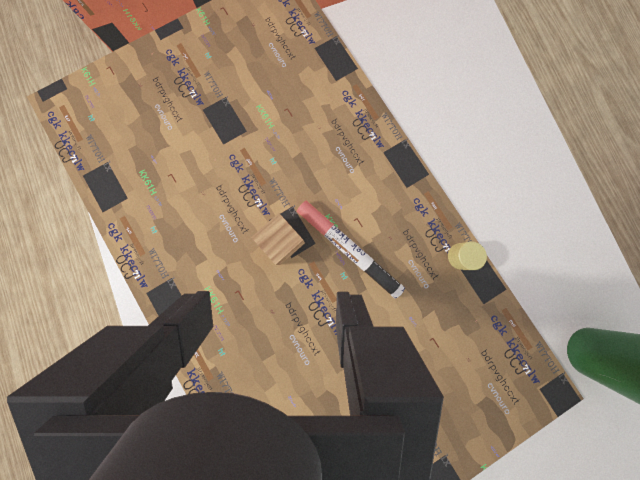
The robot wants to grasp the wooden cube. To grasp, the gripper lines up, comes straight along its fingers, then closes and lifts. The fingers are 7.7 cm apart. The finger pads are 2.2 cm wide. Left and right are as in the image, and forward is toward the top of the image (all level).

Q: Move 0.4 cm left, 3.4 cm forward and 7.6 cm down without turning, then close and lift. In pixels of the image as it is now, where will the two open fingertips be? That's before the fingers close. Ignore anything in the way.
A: (242, 257) and (324, 258)

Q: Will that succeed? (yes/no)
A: no

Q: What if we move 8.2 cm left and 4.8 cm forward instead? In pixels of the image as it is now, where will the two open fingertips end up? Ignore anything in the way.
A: (86, 232) and (208, 233)

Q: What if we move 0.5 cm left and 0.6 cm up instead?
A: (199, 311) and (328, 311)

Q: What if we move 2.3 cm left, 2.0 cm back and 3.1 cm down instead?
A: (197, 330) and (302, 330)

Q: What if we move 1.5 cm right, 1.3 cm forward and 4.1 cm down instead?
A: (252, 282) and (350, 283)
